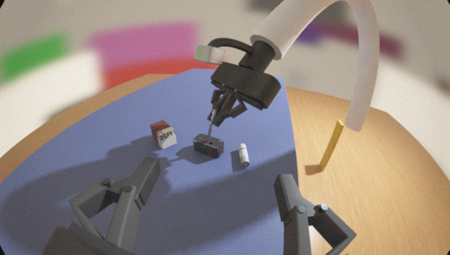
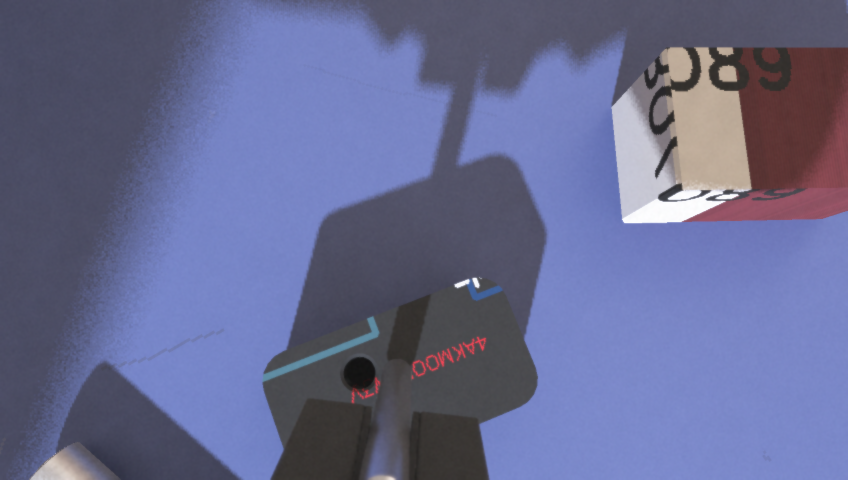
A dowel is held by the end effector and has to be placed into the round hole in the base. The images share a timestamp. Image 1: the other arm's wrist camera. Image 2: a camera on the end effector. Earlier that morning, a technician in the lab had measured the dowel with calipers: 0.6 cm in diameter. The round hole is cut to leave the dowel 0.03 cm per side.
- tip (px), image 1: [208, 140]
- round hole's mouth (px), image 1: [210, 143]
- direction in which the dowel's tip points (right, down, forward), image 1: [-0.24, 0.89, 0.39]
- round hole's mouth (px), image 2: [359, 372]
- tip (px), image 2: [397, 372]
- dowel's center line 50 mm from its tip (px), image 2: [384, 474]
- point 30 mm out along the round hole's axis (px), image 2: [353, 376]
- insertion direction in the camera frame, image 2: [-0.07, 0.19, 0.98]
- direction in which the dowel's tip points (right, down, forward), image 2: [-0.01, -0.04, 1.00]
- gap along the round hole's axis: 2.4 mm
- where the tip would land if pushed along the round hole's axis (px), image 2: [396, 372]
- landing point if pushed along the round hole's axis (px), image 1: [208, 141]
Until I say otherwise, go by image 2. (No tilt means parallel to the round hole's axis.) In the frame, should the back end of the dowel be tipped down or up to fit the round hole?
up
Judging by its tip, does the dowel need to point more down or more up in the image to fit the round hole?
down
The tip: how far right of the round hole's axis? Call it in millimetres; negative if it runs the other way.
7.7
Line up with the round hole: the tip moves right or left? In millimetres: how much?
left, 7.7 mm
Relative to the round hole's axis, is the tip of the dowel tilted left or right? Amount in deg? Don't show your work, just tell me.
right, 3°
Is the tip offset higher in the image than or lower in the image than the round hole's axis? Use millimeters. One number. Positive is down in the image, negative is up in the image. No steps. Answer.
0.0
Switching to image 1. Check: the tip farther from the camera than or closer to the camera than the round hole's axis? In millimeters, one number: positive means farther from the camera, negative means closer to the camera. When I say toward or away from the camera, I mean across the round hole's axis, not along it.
6.2
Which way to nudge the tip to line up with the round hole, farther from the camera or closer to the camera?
closer
